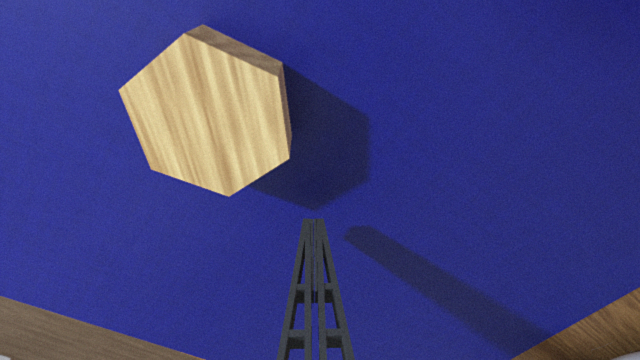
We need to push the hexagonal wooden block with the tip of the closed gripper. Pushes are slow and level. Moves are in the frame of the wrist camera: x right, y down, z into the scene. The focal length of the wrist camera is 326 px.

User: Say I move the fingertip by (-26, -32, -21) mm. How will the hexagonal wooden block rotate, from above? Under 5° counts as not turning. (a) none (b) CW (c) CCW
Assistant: a
